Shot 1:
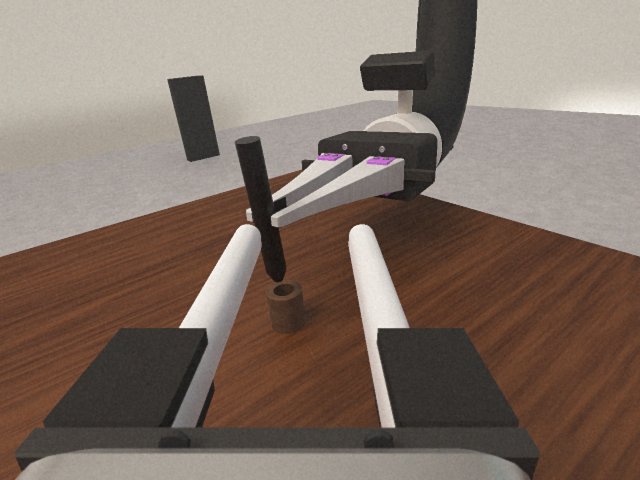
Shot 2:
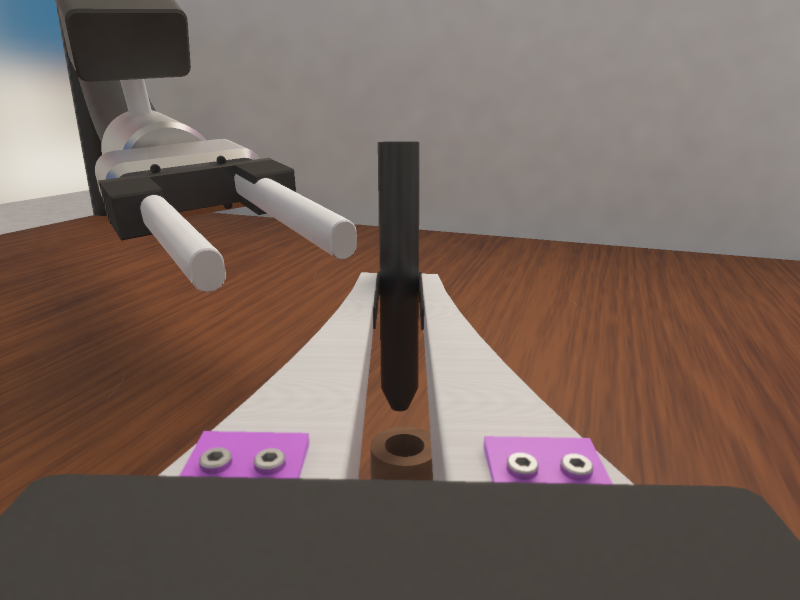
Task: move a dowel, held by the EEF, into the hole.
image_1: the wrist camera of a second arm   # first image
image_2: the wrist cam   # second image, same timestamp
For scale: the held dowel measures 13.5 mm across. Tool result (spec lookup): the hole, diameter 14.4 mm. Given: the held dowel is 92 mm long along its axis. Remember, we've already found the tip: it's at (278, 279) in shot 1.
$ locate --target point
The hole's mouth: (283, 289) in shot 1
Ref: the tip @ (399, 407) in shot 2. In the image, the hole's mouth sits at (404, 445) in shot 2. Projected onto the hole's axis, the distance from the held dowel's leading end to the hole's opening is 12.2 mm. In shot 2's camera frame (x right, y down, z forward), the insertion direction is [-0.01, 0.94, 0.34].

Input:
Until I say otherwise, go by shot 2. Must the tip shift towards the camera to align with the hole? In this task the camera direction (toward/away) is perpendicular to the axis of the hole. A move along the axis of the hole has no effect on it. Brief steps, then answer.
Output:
Shot 2: tip at (399, 407), hole at (404, 445)
Shot 1: tip at (278, 279), hole at (283, 289)
Let g be the gap along the axis, d the offset away from shot 2's camera, and s the offset to the right in shot 2
s ≈ -1.9 mm
In shot 2 it looks 13.1 mm out along the axis: 0.83 g + 0.56 d = 13.1
In shot 1 it looks 7.2 mm out along the axis: 0.83 g - 0.4 d + 0.38 s = 7.2
Solving: g = 12.1 mm, d = 5.4 mm
So: yes
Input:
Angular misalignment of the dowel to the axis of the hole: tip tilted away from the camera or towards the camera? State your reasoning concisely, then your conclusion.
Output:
If it were straight, the dowel would be seen about 60° from end-on
It's seen about 65° from end-on
Its top leans 65 - 60 = 5° away from the camera, so its tip points towards the camera
So: towards
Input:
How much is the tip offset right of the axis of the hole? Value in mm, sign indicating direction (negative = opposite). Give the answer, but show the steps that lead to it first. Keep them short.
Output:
Tip at (399, 407), hole at (404, 445)
Gap along the axis ≈ 12.2 mm
Pushed straight in, it lands at (399, 436)
Its miss has a component of 5.2 px left
Scale that way ≈ 2.74 px/mm
Offset = 5.2 / 2.74 = 1.9 mm
So: -1.9
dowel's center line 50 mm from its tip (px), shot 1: (263, 211)
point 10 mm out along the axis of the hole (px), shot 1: (282, 277)
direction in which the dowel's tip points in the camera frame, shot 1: [0.12, 0.85, 0.52]
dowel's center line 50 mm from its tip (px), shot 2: (399, 272)
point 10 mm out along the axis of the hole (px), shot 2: (404, 420)
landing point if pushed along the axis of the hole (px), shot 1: (281, 294)
